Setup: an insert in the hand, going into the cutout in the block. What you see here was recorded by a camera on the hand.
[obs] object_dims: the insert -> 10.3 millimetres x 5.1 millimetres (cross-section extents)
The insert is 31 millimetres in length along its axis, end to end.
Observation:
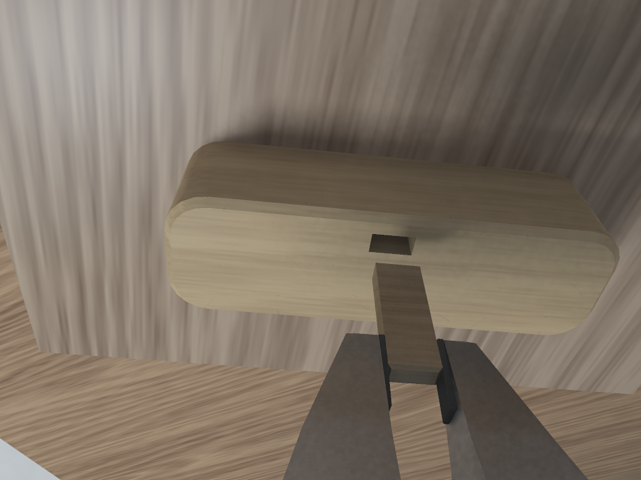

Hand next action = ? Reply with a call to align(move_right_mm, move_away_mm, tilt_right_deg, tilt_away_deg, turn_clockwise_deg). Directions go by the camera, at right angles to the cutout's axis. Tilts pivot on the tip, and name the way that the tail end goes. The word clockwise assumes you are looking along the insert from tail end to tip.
align(0.3, 0.0, 0, 0, 0)
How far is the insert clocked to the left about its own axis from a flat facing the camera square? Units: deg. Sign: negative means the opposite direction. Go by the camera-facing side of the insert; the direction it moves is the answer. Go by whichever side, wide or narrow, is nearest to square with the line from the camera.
-18
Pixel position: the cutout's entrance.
[392, 244]
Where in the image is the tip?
[395, 270]
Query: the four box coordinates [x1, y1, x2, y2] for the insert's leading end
[375, 263, 416, 278]
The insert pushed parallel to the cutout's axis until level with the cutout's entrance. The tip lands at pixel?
[391, 245]
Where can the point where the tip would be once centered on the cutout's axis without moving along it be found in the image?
[396, 270]
